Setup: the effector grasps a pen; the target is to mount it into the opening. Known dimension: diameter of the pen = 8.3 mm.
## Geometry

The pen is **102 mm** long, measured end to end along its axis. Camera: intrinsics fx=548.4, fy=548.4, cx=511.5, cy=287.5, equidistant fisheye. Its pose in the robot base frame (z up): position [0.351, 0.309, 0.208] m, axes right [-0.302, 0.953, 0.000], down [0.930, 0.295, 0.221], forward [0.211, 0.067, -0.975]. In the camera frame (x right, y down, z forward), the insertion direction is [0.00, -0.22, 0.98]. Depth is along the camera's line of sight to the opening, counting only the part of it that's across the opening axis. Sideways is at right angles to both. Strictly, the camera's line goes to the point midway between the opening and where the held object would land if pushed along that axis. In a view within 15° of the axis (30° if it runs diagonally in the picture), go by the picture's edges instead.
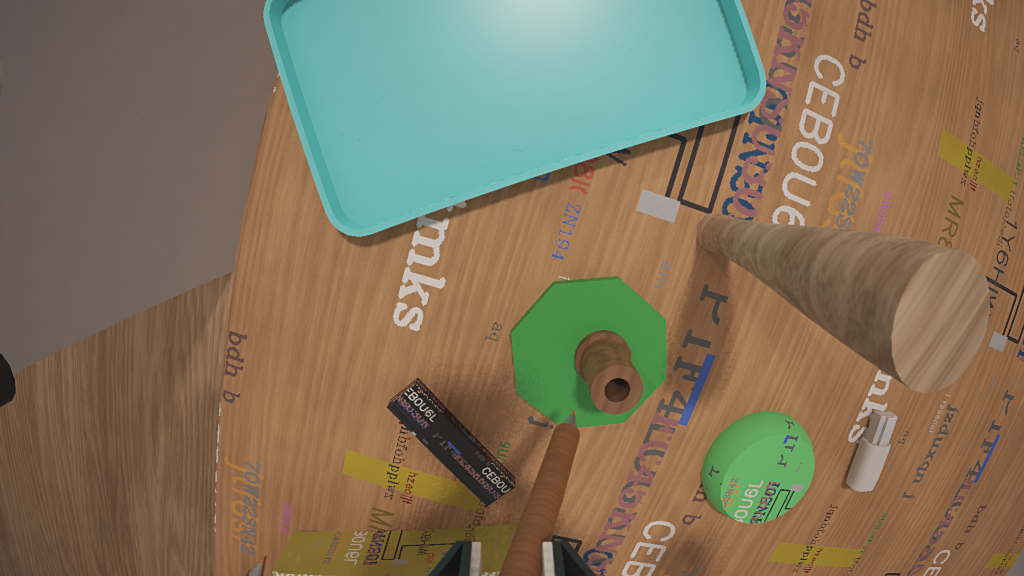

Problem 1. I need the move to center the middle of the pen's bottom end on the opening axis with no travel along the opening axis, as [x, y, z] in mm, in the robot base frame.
[-9.7, 12.8, 0.0]

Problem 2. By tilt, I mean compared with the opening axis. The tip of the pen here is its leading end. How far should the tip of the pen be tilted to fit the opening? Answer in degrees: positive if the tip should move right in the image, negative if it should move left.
-13°

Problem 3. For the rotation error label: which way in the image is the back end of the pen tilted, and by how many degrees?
Left, 13°

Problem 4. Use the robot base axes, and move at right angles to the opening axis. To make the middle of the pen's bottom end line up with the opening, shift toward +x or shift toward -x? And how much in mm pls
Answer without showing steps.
-x, 9.7 mm
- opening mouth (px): (617, 390)
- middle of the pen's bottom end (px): (573, 411)
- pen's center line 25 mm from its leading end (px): (562, 447)
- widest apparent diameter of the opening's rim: 27 px
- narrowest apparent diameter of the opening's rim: 24 px
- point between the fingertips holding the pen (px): (511, 554)
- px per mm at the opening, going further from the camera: 2.6
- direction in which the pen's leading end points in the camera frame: [0.24, -0.22, 0.95]
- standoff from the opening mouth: 4.5 mm
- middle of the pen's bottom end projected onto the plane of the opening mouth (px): (572, 405)
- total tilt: 14°
